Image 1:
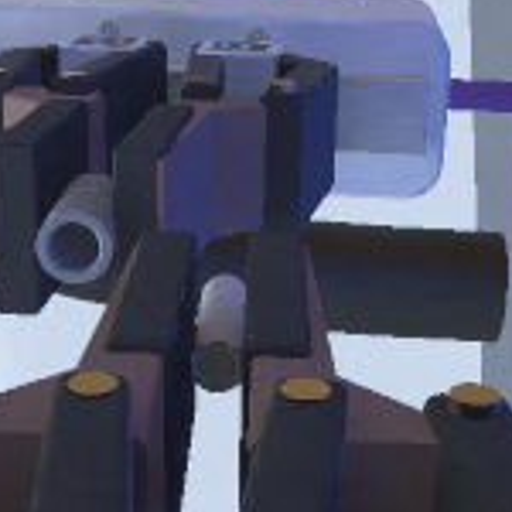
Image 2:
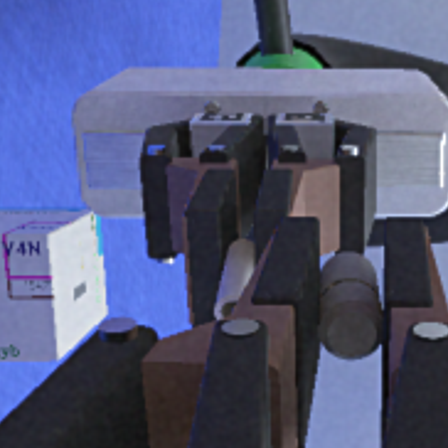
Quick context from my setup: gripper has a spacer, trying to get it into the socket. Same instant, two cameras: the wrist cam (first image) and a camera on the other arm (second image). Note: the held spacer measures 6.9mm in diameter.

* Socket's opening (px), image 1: (74, 247)
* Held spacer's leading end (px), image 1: (225, 297)
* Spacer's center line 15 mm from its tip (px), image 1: (221, 331)
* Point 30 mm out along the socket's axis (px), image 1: (34, 321)
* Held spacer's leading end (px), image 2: (232, 311)
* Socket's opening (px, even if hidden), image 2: (347, 279)
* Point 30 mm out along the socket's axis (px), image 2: (343, 227)
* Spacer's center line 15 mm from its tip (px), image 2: (238, 279)
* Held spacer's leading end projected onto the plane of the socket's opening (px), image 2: (232, 313)
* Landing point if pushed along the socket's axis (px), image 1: (225, 296)
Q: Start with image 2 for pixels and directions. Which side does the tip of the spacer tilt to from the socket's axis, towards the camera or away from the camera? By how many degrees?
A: 2° away
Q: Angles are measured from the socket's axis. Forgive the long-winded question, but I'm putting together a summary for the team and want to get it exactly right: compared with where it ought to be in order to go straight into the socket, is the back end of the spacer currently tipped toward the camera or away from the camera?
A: Toward
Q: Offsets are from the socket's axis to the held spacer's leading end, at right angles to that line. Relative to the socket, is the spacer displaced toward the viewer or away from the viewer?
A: Away from the viewer
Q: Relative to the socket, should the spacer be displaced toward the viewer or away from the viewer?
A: Toward the viewer
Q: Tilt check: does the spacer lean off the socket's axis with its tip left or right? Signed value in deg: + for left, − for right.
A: -1
